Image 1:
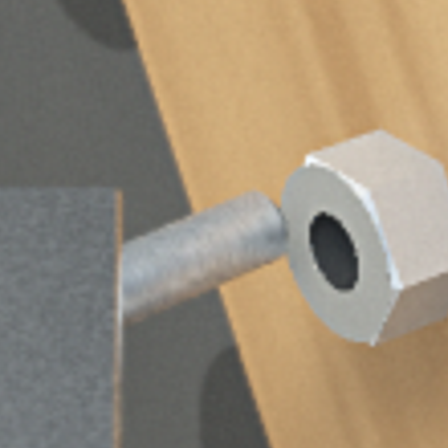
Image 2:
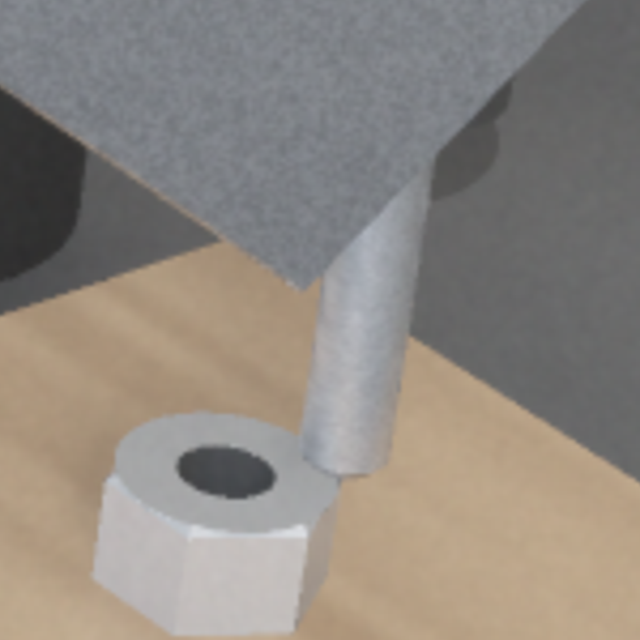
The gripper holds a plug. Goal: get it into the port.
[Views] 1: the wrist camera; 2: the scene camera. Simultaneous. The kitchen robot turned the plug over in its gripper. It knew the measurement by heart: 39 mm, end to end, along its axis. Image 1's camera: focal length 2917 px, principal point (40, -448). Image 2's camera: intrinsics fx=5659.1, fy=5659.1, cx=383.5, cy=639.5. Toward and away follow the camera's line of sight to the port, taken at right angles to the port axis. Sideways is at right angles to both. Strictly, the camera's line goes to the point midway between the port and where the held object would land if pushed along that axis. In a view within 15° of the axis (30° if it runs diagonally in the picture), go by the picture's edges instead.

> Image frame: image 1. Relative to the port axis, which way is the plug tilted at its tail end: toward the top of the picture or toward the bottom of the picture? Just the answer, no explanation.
Down
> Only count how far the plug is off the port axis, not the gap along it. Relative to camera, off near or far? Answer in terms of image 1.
Far
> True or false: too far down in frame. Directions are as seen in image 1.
False
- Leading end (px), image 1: (273, 221)
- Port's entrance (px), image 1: (334, 252)
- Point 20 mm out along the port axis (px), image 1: (15, 371)
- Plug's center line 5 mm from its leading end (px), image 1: (198, 253)
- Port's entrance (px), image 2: (226, 472)
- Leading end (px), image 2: (342, 463)
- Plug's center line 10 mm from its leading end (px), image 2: (372, 255)
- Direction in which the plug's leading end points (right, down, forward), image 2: [-0.13, 0.86, 0.49]
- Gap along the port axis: 0.2 mm
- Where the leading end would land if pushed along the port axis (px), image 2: (341, 468)
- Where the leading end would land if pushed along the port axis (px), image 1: (276, 220)
